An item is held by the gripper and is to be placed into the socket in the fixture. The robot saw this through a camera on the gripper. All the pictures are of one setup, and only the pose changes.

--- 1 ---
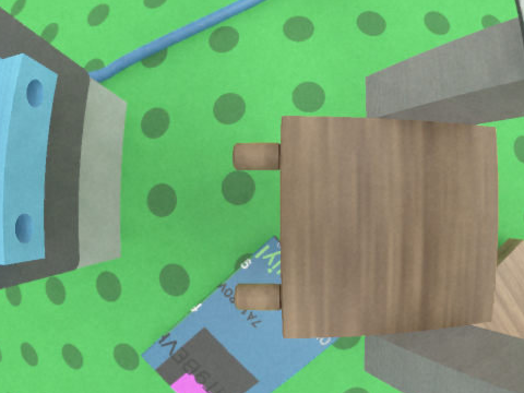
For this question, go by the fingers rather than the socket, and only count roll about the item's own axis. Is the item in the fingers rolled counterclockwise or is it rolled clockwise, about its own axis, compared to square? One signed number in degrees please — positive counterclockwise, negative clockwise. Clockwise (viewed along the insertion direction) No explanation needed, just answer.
0.0

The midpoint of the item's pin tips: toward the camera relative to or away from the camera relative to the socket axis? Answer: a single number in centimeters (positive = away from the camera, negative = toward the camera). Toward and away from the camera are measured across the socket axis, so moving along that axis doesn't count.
+1.30

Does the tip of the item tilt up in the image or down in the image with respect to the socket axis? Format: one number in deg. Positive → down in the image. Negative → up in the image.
0.0

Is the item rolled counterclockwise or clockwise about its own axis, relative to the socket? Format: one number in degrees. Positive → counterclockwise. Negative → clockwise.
+1.9

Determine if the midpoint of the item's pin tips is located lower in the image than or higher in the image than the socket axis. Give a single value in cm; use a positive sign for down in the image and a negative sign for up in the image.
+1.70
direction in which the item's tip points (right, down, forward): [-1.00, 0.00, -0.10]

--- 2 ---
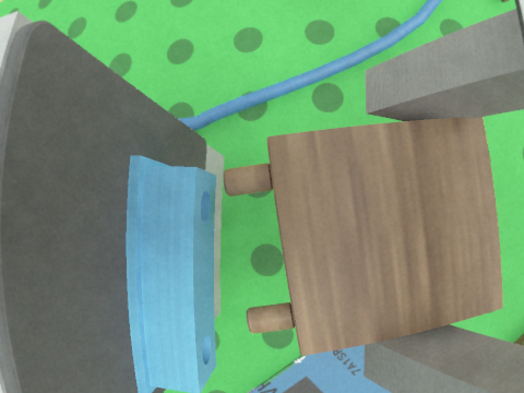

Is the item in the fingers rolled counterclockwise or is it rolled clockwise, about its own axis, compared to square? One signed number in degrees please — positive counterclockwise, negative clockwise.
-0.2

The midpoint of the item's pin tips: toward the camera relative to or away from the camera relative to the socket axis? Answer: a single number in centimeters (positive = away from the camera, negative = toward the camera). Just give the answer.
+0.38

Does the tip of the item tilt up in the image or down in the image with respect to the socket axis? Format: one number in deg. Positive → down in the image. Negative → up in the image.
+10.7

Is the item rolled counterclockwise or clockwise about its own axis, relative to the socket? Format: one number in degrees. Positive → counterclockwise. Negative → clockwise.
+1.8

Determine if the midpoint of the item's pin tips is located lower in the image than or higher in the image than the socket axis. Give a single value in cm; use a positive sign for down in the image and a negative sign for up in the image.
-0.69
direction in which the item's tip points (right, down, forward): [-0.98, 0.14, -0.12]
